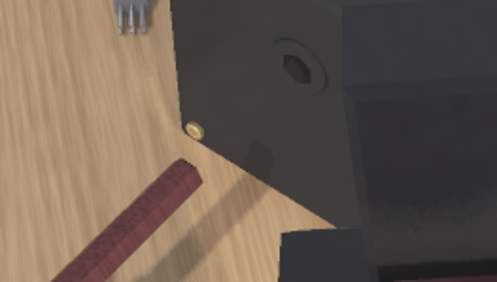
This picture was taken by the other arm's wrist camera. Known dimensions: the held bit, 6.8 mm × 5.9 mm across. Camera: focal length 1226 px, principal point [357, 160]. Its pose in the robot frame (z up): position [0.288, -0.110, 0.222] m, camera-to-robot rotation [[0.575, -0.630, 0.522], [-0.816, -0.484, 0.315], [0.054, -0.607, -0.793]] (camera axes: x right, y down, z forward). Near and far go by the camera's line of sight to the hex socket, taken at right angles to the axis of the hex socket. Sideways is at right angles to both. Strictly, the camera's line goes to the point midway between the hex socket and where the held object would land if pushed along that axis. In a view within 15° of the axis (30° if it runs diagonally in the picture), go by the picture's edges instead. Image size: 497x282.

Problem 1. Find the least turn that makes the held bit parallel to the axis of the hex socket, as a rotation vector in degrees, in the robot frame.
[0, 0, 0]
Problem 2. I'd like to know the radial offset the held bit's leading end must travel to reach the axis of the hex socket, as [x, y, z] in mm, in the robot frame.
[0.0, -0.8, 0.5]
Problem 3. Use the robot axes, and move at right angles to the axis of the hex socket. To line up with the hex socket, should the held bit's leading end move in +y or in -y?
-y
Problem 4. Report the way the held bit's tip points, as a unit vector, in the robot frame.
[1.00, 0.00, 0.00]
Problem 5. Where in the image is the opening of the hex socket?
[296, 69]
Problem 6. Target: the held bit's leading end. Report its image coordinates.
[189, 171]
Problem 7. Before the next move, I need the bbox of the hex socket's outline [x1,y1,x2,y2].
[282, 54, 311, 83]
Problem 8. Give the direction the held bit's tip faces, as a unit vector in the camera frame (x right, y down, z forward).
[0.57, -0.63, 0.52]
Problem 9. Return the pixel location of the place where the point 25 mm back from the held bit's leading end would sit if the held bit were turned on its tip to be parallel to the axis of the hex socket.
[90, 269]
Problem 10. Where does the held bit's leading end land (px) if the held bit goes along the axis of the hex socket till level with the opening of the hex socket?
[293, 69]
